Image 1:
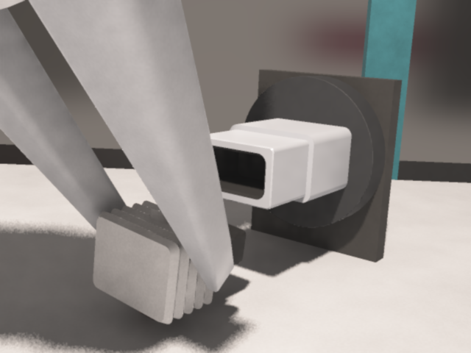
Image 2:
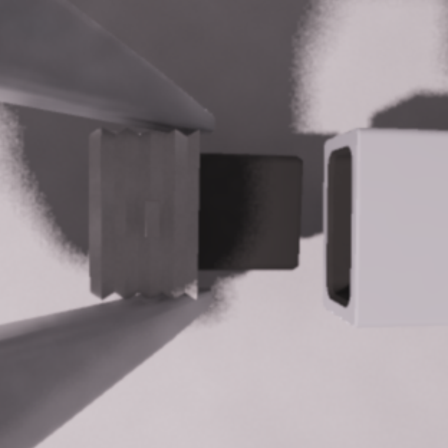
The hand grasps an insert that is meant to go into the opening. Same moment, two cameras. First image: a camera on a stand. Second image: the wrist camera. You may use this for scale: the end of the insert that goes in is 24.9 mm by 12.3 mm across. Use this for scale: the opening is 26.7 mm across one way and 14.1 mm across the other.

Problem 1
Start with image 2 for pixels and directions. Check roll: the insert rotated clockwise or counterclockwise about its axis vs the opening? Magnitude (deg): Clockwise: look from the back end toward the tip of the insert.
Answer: clockwise, 6.1 degrees

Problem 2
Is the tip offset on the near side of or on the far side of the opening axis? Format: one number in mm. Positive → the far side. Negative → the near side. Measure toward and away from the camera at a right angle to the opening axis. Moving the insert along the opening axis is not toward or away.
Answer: 23.4

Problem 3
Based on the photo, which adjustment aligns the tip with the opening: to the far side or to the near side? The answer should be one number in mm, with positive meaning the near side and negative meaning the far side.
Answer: 23.4

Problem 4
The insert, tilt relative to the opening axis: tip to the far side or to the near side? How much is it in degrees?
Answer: 0.0 degrees

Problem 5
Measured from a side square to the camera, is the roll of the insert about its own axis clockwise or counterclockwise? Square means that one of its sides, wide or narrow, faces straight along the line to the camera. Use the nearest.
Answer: clockwise

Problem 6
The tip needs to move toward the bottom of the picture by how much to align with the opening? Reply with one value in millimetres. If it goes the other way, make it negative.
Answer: 2.9

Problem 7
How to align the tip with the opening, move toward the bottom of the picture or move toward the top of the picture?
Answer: down

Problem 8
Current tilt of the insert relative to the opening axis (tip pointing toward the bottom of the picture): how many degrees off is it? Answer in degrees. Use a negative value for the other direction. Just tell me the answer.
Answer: 0.0
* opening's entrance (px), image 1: [231, 171]
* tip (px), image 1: [218, 235]
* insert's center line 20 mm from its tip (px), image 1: [180, 249]
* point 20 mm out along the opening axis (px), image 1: [193, 180]
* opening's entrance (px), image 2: [338, 226]
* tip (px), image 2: [295, 211]
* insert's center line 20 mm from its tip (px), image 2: [205, 210]
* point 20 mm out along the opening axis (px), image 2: [230, 225]
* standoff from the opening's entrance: 2.9 mm
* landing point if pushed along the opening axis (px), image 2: [308, 211]
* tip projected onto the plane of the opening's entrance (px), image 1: [223, 233]

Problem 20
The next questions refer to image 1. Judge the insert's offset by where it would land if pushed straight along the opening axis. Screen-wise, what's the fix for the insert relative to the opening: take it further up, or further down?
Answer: Take it further up on the screen.

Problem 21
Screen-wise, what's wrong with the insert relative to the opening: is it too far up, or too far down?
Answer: It's too far down on the screen.
